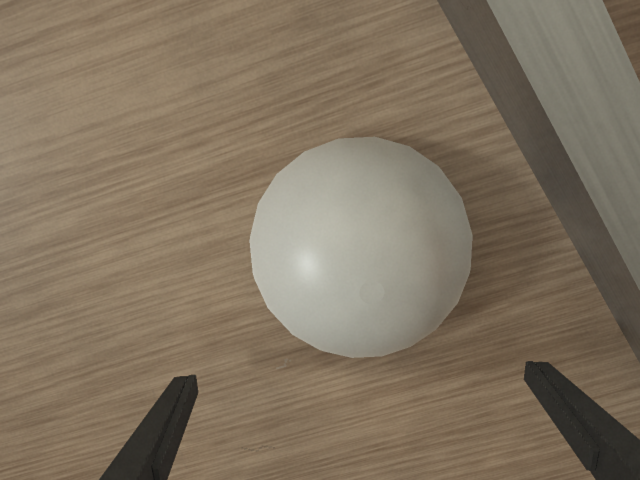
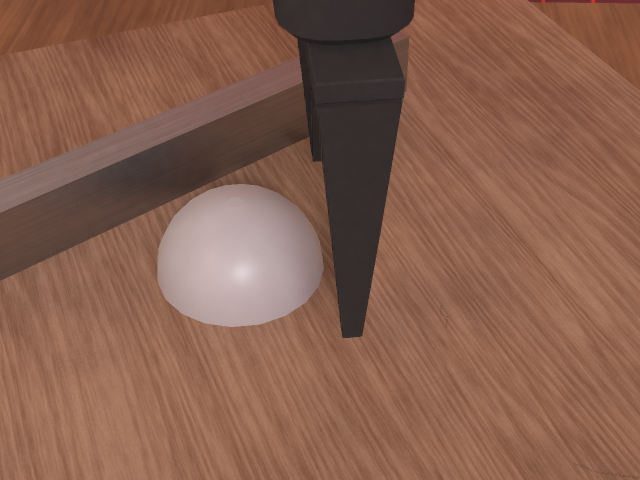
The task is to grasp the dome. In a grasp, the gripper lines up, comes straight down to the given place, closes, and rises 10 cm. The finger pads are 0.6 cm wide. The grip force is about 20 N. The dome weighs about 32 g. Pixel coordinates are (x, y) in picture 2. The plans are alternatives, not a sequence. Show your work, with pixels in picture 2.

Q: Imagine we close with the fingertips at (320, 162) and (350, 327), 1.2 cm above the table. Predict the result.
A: Way in: clear.
Between the pads: nothing. They close 0.4 cm to the side of it.
Answer: The fingers miss it, and close on air.

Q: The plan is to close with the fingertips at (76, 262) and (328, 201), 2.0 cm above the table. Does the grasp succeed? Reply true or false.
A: Way in: clear.
The fingers overlap it by 1.0 cm from their tips.
They meet a corner or a slope.
That's too steep for friction to hold.
Answer: false
